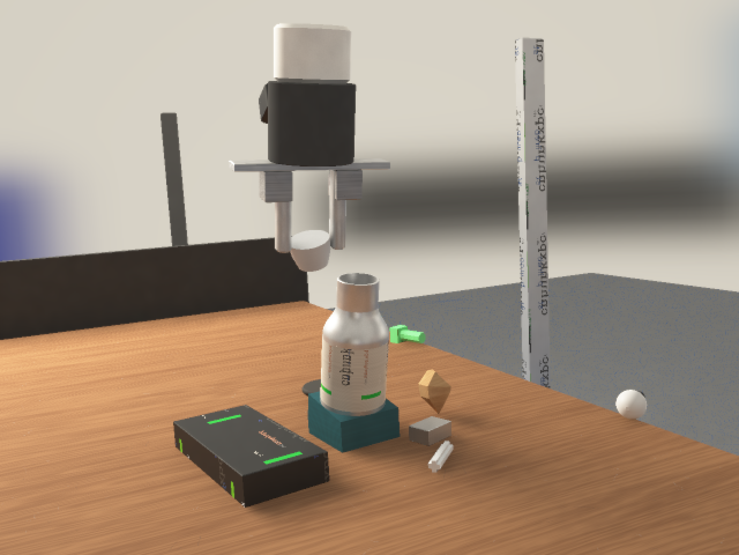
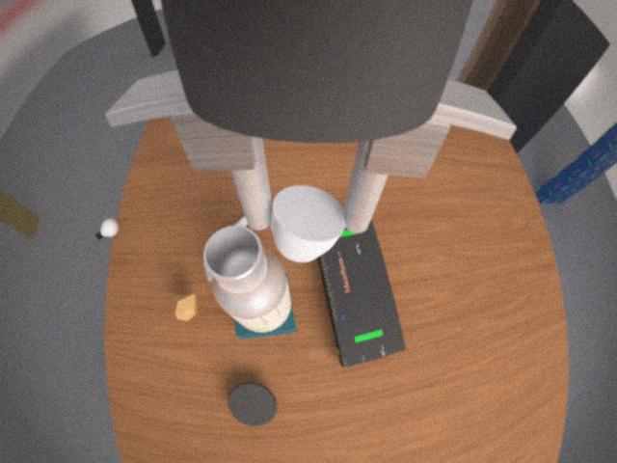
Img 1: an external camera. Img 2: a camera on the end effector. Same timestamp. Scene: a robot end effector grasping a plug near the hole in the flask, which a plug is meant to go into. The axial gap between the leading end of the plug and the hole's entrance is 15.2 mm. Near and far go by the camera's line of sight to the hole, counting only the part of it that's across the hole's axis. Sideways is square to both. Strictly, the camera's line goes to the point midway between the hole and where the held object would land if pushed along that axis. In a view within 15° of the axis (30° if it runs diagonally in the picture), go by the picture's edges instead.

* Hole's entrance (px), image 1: (358, 278)
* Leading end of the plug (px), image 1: (313, 264)
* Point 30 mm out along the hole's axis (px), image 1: (359, 245)
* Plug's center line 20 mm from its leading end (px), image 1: (309, 243)
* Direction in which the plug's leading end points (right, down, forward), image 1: [0.13, 0.86, 0.49]
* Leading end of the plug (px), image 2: (298, 241)
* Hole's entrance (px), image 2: (231, 250)
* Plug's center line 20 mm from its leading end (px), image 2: (308, 216)
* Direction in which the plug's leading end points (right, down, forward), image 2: [-0.26, 0.62, 0.74]
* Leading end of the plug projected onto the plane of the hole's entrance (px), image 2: (299, 254)
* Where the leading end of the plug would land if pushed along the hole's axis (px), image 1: (313, 281)
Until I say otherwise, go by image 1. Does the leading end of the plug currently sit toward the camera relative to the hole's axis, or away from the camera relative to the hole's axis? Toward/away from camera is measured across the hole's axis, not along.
Toward
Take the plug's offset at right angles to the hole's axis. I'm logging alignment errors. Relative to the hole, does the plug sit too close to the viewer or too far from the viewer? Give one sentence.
It sits too close to the viewer.
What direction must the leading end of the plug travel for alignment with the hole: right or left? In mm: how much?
Right, 39.0 mm
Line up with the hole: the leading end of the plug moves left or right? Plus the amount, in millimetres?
Right, 39.0 mm
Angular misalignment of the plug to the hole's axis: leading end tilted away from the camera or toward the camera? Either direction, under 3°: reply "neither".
Away
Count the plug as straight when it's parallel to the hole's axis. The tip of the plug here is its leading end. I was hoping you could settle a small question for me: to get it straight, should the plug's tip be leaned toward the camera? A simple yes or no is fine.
Yes
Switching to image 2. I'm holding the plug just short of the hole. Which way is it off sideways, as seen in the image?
Right.
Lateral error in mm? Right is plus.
37.8 mm
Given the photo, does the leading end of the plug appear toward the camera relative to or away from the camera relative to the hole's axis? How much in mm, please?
Toward, 15.7 mm
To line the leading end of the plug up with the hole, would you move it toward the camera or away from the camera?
Away
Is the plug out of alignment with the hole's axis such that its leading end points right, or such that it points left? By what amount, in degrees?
Left, 16.2°
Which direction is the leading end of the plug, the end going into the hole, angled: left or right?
left
